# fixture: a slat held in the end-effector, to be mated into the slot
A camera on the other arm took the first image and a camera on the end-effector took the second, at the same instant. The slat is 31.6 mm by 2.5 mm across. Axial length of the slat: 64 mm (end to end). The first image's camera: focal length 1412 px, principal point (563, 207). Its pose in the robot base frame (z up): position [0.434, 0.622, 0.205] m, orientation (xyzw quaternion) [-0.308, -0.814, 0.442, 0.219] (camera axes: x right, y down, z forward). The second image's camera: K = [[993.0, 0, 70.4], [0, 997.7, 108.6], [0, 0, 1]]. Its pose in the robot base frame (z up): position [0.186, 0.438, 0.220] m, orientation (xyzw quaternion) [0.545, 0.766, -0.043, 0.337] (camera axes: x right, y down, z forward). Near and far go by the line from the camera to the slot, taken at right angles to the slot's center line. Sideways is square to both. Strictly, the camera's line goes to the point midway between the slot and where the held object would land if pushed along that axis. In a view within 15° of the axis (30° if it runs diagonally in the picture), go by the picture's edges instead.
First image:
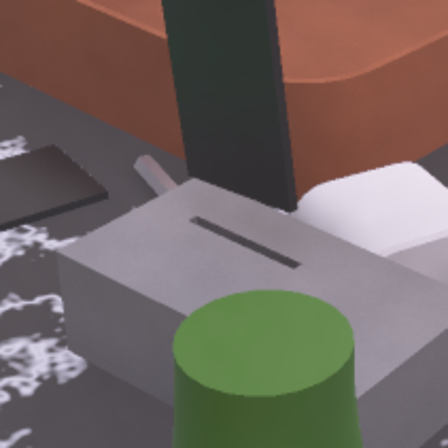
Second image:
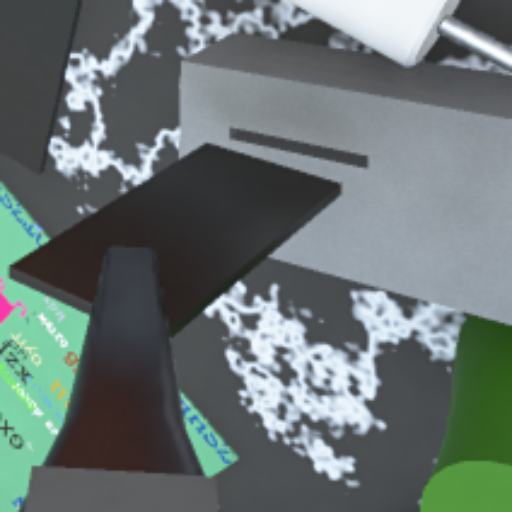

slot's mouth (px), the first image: (244, 241)
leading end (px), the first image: (242, 192)
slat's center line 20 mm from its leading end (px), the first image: (231, 111)
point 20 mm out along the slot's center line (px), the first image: (241, 165)
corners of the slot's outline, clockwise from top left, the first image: (187, 220), (196, 215), (302, 263), (293, 269)
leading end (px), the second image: (271, 167)
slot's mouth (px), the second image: (296, 147)
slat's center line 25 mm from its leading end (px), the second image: (207, 213)
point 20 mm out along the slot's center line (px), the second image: (257, 179)
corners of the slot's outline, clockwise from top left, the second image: (229, 126), (368, 156), (367, 168), (229, 138)
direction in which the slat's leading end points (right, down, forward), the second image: [0.63, -0.31, 0.71]
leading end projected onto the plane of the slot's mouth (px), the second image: (295, 146)
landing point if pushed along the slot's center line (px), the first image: (243, 241)

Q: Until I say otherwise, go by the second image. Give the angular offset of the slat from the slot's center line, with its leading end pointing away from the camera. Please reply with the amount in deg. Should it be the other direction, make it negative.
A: -5

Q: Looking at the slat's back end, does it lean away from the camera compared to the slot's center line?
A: yes

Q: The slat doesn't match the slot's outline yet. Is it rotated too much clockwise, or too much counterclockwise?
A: It's rotated too much clockwise.

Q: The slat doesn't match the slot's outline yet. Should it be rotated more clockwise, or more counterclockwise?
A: It should be rotated more counterclockwise.
